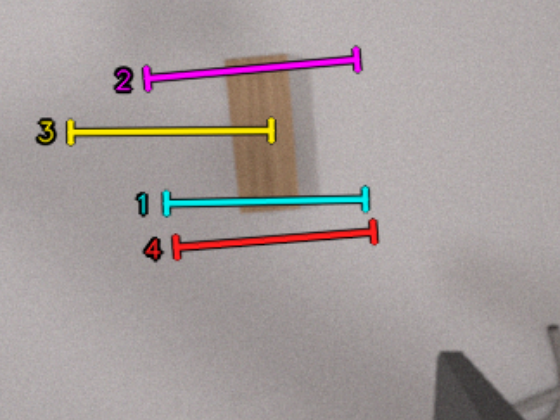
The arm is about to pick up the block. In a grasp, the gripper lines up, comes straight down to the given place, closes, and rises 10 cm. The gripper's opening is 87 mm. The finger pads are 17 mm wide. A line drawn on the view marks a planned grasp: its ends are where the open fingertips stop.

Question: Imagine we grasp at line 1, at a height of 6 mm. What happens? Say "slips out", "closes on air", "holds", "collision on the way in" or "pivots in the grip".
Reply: holds
